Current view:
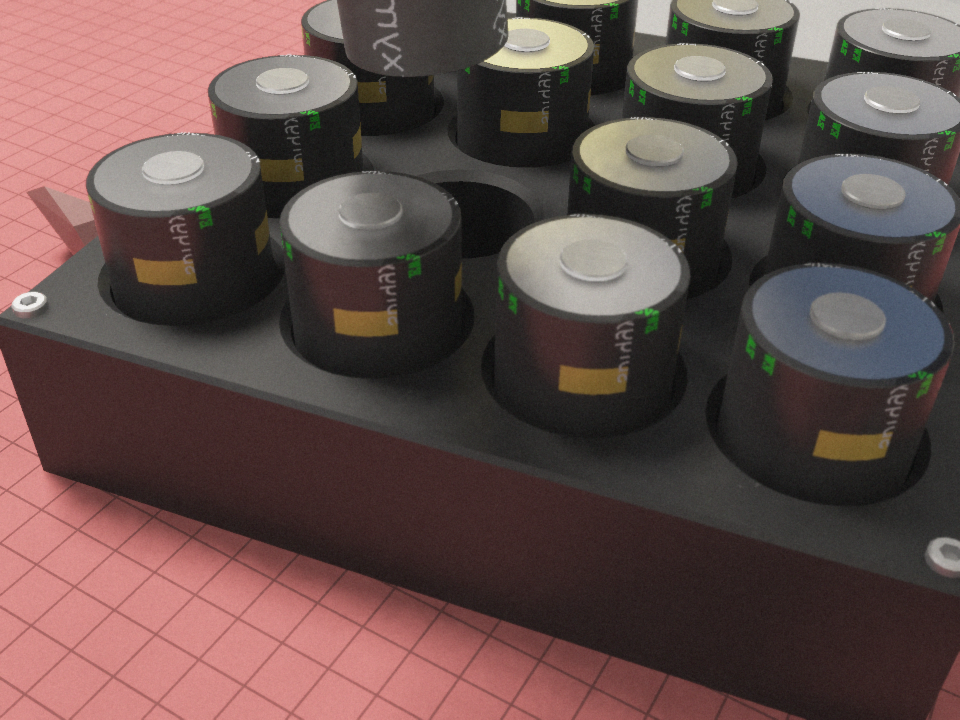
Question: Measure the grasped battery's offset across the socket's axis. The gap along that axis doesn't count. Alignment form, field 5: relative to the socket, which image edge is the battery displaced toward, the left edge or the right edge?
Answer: Left edge
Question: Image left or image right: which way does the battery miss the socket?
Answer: Image left
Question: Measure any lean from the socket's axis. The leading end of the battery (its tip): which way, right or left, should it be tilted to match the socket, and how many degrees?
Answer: Left, 5°
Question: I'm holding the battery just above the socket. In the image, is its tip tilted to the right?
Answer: Yes
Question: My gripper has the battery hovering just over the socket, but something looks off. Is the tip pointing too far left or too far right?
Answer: Too far right.
